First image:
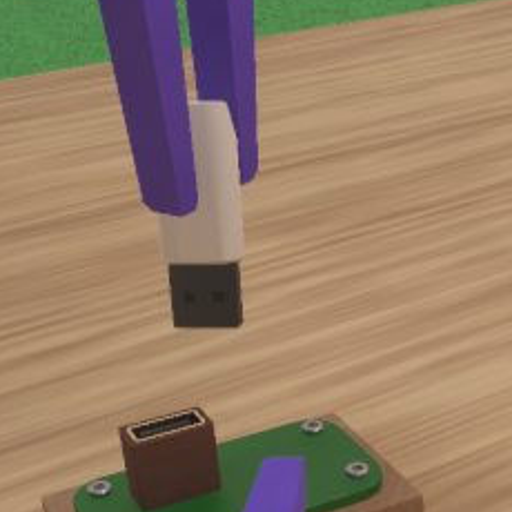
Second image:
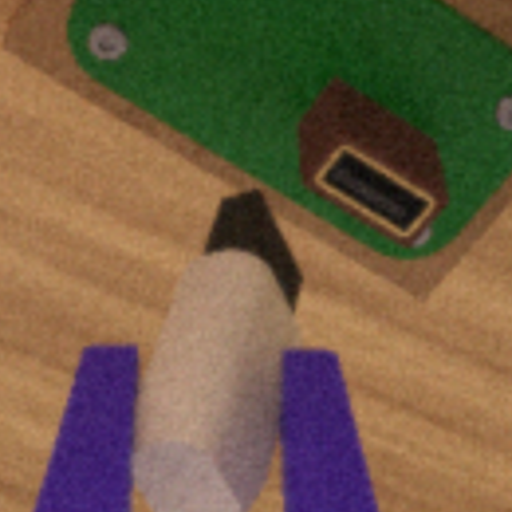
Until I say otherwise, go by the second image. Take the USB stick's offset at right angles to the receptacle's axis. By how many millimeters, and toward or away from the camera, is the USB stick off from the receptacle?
3.9 mm toward the camera.
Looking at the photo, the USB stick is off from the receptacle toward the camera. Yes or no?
Yes
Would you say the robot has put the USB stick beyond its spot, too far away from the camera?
No
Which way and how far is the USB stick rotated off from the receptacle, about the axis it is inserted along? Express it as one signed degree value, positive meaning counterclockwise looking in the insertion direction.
-32°
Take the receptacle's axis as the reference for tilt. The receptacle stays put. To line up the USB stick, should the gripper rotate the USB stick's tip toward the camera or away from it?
Rotate the tip 4° away from the camera.
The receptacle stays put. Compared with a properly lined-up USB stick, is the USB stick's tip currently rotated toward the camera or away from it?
The tip is rotated 4° toward the camera.
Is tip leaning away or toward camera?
toward
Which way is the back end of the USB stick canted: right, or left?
It's canted left.
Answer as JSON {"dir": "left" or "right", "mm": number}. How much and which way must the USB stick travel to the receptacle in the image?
{"dir": "right", "mm": 12.5}
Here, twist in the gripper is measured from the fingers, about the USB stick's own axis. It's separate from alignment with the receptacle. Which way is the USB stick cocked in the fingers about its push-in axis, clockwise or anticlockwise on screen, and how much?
anticlockwise, 26°
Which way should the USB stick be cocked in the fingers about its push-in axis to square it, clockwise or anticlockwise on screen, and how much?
clockwise, 26°
